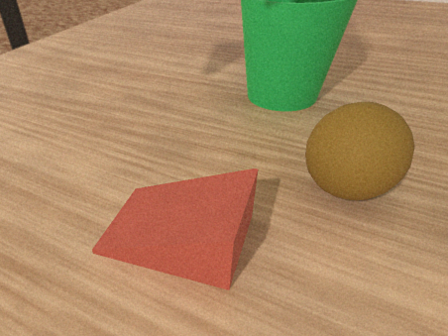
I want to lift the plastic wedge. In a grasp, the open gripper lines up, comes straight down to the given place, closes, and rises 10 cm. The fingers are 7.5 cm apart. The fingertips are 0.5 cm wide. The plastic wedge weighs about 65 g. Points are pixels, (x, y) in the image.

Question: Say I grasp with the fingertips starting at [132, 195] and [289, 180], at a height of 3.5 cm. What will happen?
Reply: The fingers miss it, and close on air.
